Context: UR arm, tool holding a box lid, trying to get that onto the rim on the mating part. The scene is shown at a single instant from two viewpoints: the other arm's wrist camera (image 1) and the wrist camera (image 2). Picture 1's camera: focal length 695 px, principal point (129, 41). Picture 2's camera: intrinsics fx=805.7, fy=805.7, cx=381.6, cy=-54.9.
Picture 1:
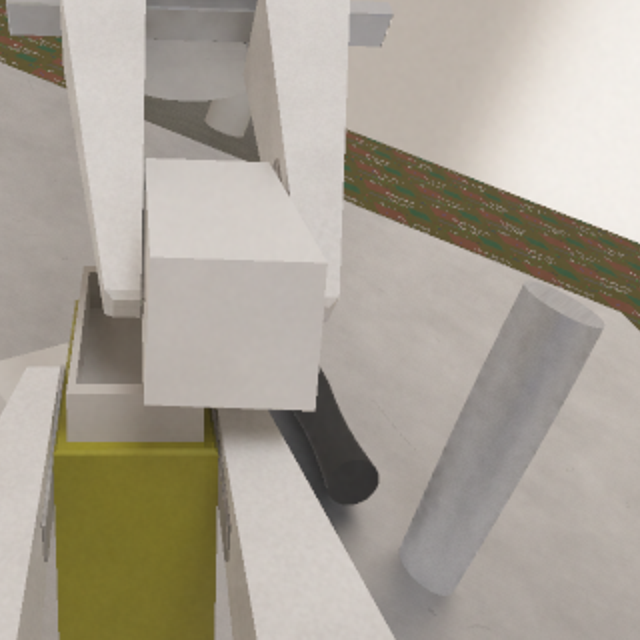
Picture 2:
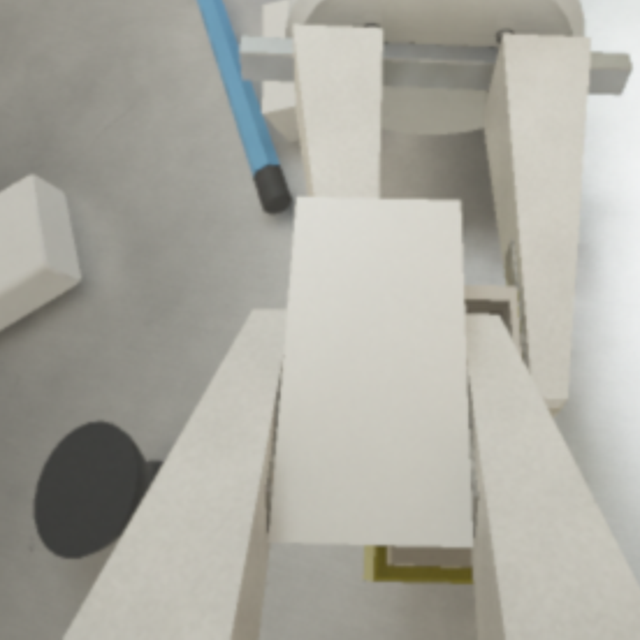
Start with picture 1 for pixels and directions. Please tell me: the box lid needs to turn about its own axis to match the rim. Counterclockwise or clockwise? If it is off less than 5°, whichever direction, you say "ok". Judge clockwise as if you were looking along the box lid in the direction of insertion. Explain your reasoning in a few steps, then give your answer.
Across its leading end, its midline runs from (141, 324) to (283, 329)
Matched to the rim, that would run from (141, 324) to (283, 329)
So it's rolled about 0°
So: ok

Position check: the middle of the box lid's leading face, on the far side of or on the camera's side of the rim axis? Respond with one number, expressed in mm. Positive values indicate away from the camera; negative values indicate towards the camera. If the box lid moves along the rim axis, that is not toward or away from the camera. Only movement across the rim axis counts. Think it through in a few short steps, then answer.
Leading end at (212, 326), rim at (134, 320)
Gap along the axis ≈ 1.5 mm
Pushed straight on, it lands at (212, 333)
Its miss has a component of 10.9 px towards the camera
Scale that way ≈ 3.01 px/mm
Offset = 10.9 / 3.01 = 3.6 mm
So: -3.6

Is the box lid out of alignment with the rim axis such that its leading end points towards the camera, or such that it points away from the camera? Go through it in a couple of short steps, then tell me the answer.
Leading end at (212, 326)
20 mm back along its center line: (218, 229)
If it were straight, that would be at (214, 230)
The difference has a component of 1.6 px away from the camera
At about 2.45 px/mm, that's 1.6 / 2.45 = 0.7 mm
Its rear end leans asin(0.7 / 20) = 2° that way, so its leading end points towards the camera
So: towards

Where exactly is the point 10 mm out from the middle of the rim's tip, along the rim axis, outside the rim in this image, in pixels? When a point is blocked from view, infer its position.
(134, 274)

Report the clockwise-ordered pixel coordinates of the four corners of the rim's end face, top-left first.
(83, 266), (185, 265), (204, 393), (66, 393)

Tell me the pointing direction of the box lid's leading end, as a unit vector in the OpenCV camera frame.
[-0.03, 0.99, 0.16]

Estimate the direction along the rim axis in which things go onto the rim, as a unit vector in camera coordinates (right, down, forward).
[0.01, 0.98, 0.19]

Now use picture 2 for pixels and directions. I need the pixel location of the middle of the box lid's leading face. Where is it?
(374, 378)

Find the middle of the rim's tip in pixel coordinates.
(459, 412)

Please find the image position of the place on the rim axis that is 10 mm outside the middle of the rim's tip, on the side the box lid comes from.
(467, 402)

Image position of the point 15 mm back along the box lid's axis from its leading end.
(374, 364)

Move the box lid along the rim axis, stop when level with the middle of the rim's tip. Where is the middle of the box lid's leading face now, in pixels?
(374, 380)
